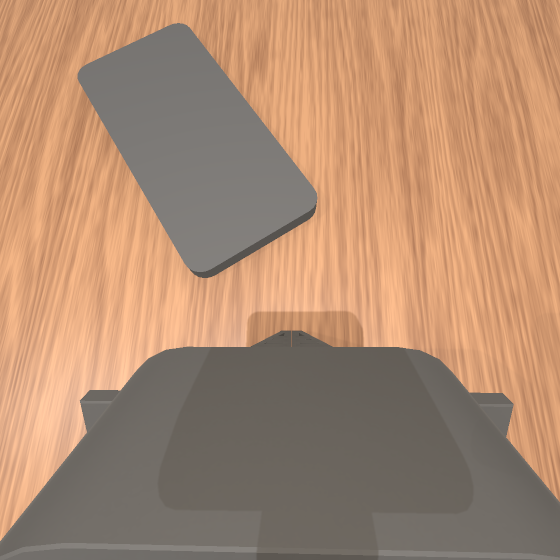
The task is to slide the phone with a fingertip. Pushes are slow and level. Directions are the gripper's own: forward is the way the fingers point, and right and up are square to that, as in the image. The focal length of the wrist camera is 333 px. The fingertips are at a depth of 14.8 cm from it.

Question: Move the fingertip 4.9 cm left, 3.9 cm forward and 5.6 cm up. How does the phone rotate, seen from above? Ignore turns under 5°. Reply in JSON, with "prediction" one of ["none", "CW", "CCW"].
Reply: {"prediction": "CW"}
